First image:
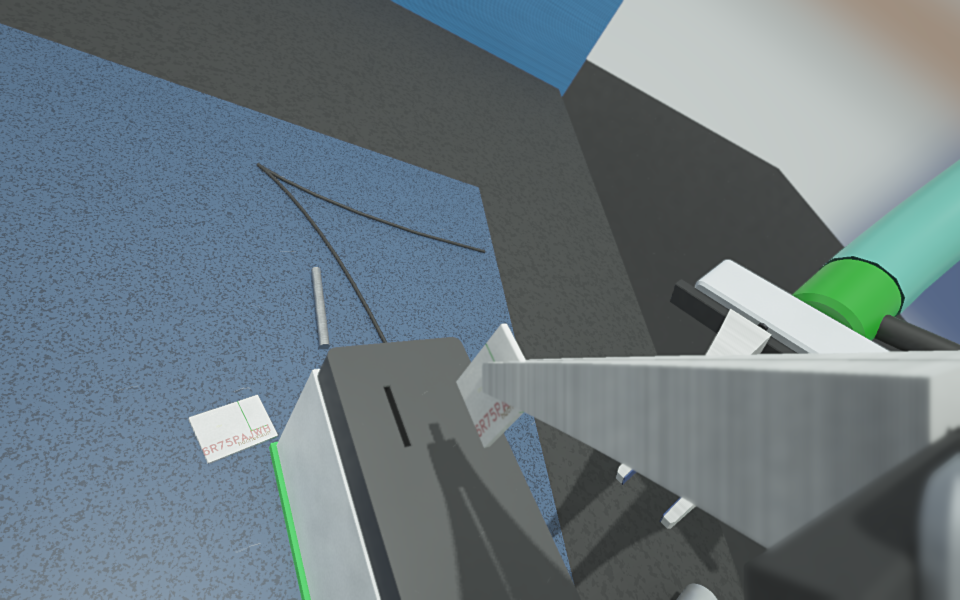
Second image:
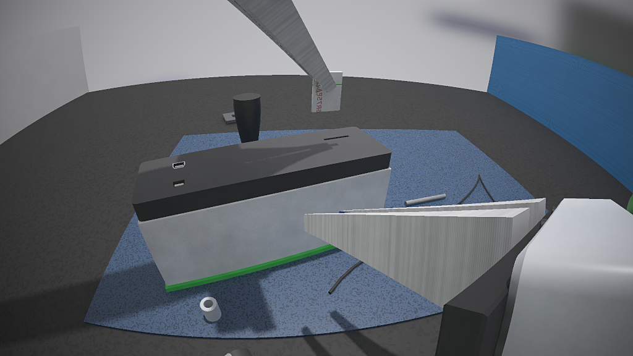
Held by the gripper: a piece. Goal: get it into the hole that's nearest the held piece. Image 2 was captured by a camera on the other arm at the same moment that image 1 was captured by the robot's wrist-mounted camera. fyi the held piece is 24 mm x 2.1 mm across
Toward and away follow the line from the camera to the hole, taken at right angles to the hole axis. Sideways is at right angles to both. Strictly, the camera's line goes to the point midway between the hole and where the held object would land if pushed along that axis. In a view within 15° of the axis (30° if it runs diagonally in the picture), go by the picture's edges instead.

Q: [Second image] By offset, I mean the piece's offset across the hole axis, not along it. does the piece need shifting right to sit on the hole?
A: yes
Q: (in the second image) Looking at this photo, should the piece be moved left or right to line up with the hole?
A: It should be moved right.
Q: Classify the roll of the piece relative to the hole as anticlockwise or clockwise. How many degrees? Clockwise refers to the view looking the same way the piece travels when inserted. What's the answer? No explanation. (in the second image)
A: Clockwise, 2°
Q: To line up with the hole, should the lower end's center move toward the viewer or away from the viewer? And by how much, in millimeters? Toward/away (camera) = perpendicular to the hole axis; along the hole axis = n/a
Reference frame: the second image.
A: Away, 16.1 mm
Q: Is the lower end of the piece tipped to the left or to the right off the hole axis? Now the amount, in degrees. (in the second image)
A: Left, 1°
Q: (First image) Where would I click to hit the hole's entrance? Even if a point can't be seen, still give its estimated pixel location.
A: (397, 415)
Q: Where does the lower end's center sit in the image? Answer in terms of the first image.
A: (472, 413)
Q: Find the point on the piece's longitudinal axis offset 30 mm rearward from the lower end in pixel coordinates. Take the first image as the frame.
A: (517, 361)
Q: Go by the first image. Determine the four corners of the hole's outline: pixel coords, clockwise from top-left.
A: (383, 386), (390, 385), (411, 445), (405, 446)
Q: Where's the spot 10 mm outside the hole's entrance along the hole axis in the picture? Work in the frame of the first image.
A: (407, 401)
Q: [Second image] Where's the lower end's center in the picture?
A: (325, 111)
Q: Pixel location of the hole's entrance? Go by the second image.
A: (336, 137)
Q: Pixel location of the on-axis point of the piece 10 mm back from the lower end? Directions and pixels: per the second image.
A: (326, 99)
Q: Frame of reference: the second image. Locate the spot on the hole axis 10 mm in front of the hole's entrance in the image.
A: (337, 127)
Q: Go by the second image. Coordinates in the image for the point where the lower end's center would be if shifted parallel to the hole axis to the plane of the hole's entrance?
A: (324, 144)
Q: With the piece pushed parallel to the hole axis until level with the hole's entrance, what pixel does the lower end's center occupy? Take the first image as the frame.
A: (435, 452)
